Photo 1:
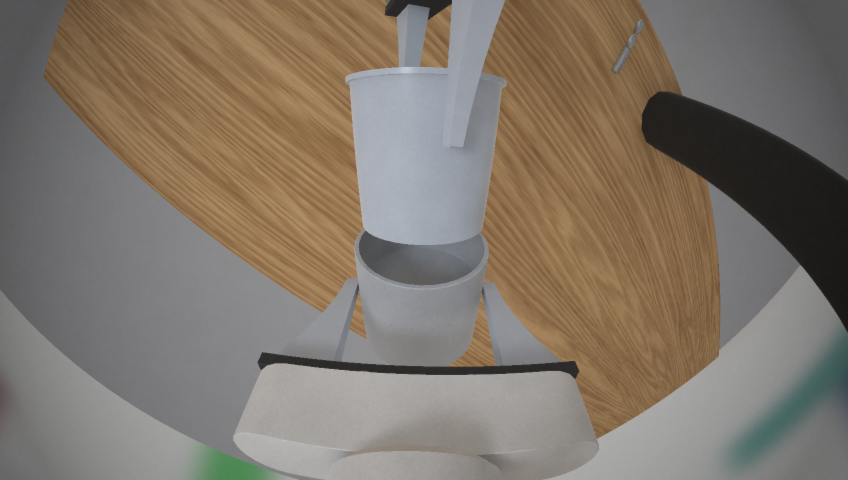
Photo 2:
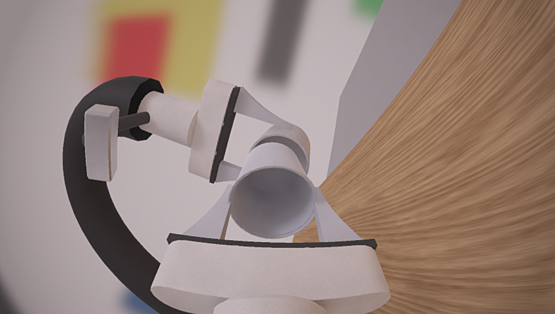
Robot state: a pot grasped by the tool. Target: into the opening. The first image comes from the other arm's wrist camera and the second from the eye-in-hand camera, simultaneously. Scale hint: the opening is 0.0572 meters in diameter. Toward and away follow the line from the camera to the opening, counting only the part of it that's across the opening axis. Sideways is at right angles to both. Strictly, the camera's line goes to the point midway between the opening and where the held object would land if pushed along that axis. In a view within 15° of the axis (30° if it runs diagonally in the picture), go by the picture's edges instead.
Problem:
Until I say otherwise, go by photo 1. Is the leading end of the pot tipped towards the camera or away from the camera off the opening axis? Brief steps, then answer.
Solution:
If it were straight, the pot would be seen about 59° from end-on
It's seen about 71° from end-on
Its tail end leans 71 - 59 = 12° away from the camera, so its leading end points towards the camera
So: towards
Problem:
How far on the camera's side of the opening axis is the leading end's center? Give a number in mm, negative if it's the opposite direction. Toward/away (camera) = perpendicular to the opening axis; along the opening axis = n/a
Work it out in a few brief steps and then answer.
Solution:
Photo 1: leading end at [422, 221], opening at [421, 242]
Photo 2: leading end at [272, 168], opening at [277, 164]
Let g be the gap along the axis, d the offset away from photo 1's camera, and s the offset to the right in photo 1
s ≈ 0.2 mm
In photo 1 it looks 8.9 mm out along the axis: 0.82 g + 0.57 d = 8.9
In photo 2 it looks -3.2 mm across the axis (right is positive): 1.0 d + 0.06 s = -3.2
Solving: g = 13.1 mm, d = -3.2 mm
So: 3.2
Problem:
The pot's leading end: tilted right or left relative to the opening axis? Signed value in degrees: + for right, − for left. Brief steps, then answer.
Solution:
Leading end at [422, 221]
50 mm back along its center line: [425, 100]
If it were straight, that would be at [426, 102]
The difference has a component of 1.1 px left
At about 2.69 px/mm, that's 1.1 / 2.69 = 0.4 mm
Its tail end leans asin(0.4 / 50) = 0° that way
So: 0
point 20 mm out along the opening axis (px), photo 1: [422, 203]
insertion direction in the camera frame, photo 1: [-0.03, 0.82, 0.57]
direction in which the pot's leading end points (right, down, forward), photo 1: [-0.02, 0.93, 0.38]
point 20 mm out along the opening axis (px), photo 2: [274, 172]
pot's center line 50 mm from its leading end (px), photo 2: [273, 199]
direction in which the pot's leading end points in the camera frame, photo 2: [-0.04, -0.39, 0.92]
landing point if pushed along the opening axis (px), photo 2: [274, 163]
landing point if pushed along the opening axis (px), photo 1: [422, 246]
